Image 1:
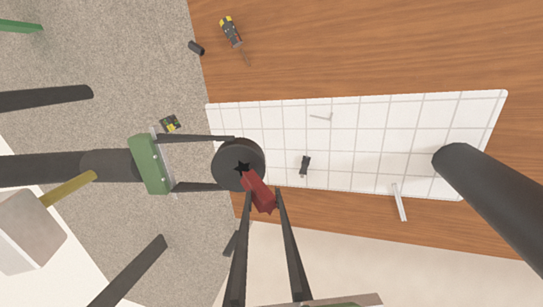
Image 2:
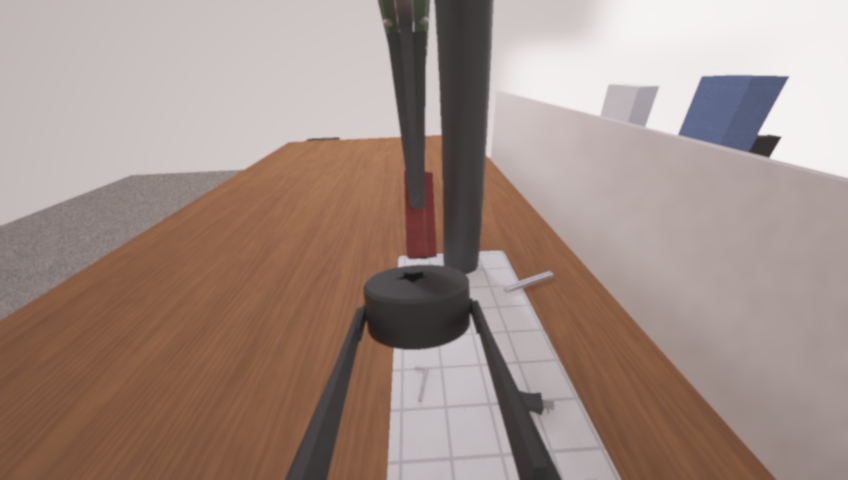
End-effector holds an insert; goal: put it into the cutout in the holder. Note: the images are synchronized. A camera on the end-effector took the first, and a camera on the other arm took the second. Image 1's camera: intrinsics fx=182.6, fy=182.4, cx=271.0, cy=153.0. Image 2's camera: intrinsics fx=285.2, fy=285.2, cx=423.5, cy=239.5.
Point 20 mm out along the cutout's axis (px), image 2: (411, 246)
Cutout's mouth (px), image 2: (413, 276)

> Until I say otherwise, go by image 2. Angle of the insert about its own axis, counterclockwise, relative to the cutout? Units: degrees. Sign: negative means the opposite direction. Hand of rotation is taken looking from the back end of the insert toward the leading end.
16

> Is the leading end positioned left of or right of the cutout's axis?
Right

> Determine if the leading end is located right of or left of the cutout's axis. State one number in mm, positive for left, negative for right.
-5.7
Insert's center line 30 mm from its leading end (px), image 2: (418, 214)
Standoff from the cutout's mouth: 10.2 mm
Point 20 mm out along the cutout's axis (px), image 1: (241, 177)
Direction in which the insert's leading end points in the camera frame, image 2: [0.04, 0.98, -0.18]
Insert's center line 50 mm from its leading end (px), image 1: (265, 200)

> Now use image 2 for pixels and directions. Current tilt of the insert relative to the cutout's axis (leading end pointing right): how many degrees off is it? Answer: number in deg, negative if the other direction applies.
-2
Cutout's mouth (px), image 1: (242, 168)
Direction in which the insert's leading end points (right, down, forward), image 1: [-0.43, -0.35, 0.83]

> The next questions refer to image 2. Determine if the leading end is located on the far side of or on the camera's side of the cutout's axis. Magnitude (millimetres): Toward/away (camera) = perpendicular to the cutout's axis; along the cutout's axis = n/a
Far side, 5.8 mm

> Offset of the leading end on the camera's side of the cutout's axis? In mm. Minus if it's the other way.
-5.8
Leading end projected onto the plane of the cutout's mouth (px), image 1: (248, 172)
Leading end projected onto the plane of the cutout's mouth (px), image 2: (421, 272)
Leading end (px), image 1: (247, 176)
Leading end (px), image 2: (420, 258)

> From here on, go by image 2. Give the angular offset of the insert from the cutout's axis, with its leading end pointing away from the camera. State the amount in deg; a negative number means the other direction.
-22

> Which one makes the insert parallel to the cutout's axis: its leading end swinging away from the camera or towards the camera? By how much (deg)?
Away, 22 deg
